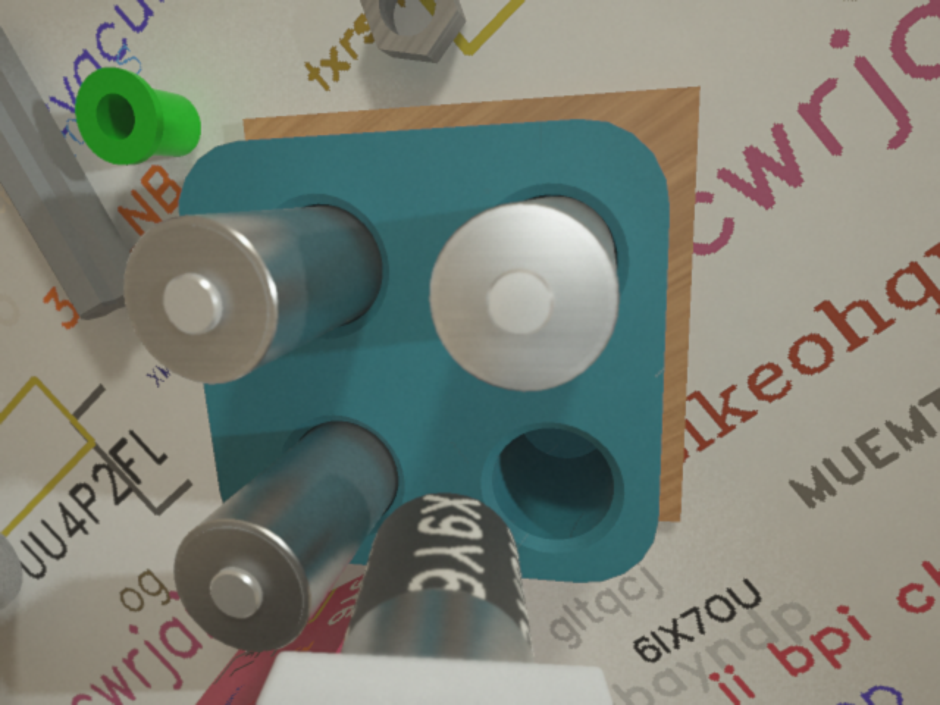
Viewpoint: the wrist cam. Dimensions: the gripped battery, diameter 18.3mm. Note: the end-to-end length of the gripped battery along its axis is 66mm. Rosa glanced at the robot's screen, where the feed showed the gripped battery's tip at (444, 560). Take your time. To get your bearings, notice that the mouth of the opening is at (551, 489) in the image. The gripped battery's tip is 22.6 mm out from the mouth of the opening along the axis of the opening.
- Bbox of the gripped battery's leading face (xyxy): [371, 491, 517, 625]
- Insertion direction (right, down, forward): [0.20, -0.25, 0.95]
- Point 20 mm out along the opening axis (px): (538, 561)
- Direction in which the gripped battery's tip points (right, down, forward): [-0.01, -0.19, 0.98]
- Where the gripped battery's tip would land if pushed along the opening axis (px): (478, 481)
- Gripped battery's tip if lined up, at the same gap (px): (535, 573)
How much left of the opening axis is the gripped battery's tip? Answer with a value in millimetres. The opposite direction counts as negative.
11.1
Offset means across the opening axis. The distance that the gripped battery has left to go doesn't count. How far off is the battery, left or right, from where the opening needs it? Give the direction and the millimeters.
11.1 mm left
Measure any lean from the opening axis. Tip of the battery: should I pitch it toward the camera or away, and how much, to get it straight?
Toward, 6.8°
